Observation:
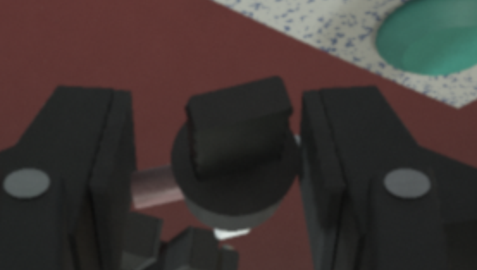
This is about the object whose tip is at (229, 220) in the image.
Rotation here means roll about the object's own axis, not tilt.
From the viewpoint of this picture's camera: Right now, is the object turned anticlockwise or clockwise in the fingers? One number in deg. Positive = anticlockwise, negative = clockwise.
15
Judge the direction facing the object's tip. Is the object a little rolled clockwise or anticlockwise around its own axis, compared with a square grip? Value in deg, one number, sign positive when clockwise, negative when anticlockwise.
15
